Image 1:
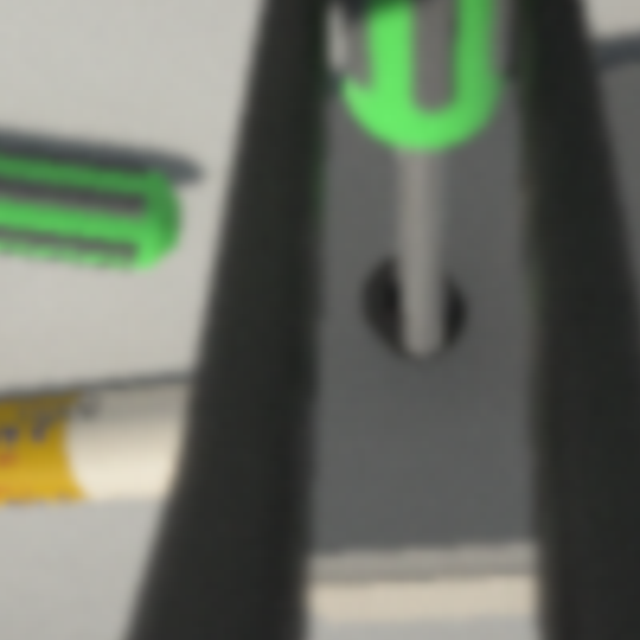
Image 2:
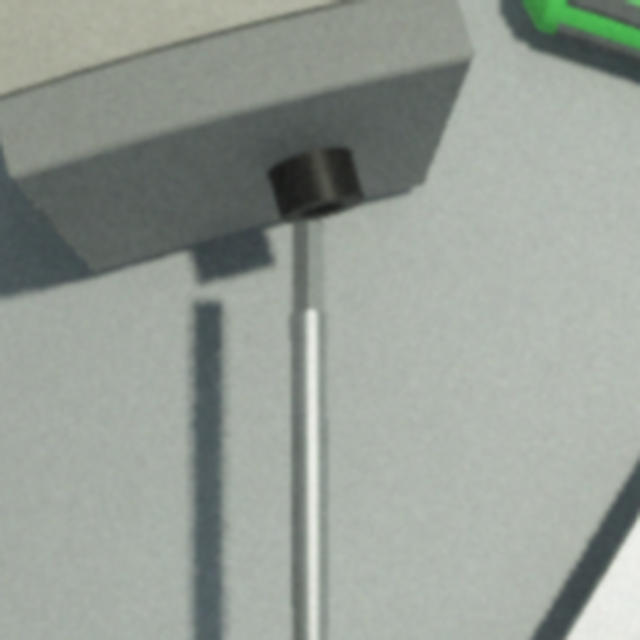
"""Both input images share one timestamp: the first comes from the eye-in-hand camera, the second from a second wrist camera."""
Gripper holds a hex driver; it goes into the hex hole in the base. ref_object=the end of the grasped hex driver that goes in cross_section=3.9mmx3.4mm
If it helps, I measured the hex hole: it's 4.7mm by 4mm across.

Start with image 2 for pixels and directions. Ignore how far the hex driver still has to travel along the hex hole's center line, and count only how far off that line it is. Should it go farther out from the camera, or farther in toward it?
Farther out from the camera, 5.7 mm.
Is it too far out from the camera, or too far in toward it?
Too far in toward the camera, 5.7 mm.
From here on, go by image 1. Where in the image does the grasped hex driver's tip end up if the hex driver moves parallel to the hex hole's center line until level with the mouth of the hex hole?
(428, 346)
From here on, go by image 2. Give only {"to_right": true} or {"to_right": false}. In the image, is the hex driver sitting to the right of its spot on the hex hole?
{"to_right": false}
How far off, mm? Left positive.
2.0 mm
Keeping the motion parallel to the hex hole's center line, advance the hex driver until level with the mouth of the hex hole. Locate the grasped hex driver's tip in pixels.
(302, 204)
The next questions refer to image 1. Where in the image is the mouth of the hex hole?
(406, 296)
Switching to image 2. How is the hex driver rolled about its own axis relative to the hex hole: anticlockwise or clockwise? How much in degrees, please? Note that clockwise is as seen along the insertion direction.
Can't tell exactly from this view: probably between 31° clockwise and 6° anticlockwise. A closer look or another angle would help.
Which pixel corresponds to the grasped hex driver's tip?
(307, 222)
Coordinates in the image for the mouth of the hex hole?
(323, 210)
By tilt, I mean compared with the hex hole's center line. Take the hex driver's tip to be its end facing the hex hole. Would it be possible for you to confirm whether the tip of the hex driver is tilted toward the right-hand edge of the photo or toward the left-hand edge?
It is tilted toward the right-hand edge.
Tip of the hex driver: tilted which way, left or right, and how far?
15° to the right
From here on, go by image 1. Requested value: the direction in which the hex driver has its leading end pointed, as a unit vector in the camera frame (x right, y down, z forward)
[0.02, 0.55, 0.83]
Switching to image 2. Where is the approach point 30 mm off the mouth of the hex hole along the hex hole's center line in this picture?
(395, 468)
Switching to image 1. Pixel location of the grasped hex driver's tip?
(423, 339)
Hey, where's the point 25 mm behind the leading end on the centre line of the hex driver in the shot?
(423, 248)
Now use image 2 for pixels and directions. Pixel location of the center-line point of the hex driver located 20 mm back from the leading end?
(309, 406)
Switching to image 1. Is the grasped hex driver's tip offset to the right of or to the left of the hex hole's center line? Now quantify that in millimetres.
2.3 mm right
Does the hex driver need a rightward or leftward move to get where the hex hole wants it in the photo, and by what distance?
Leftward, 2.3 mm
